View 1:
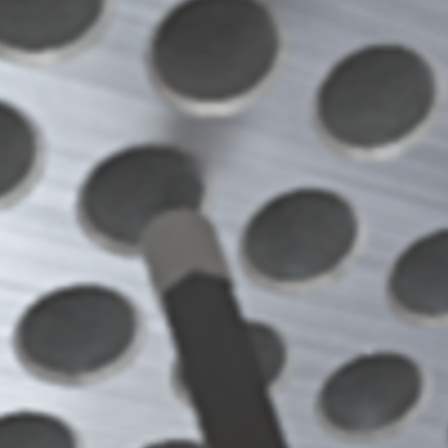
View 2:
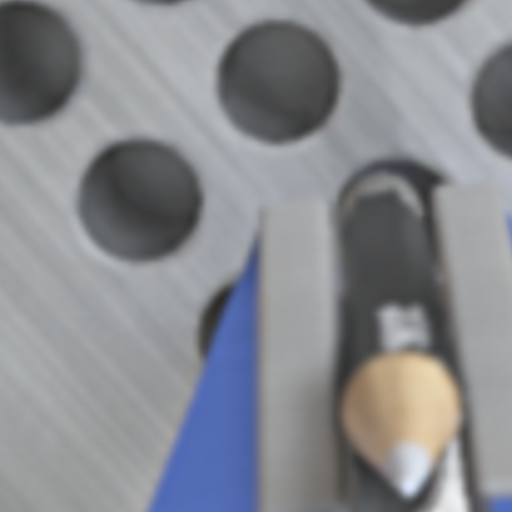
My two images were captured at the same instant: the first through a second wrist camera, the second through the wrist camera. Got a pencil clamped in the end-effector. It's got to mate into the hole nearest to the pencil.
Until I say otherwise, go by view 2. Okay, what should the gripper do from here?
It's lined up and straight, so push it straight in.
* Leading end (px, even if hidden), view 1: [176, 235]
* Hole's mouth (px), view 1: [146, 201]
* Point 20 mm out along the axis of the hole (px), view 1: [180, 313]
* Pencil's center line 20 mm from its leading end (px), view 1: [214, 351]
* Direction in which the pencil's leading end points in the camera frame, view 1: [-0.29, -0.68, 0.67]
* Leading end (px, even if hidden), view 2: [380, 212]
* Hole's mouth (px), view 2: [396, 220]
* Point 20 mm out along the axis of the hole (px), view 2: [400, 247]
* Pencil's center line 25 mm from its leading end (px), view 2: [384, 246]
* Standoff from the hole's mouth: 5.9 mm
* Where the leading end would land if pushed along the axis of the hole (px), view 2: [380, 205]
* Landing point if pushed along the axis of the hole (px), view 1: [166, 204]

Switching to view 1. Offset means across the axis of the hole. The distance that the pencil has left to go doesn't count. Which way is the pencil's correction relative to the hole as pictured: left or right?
Left
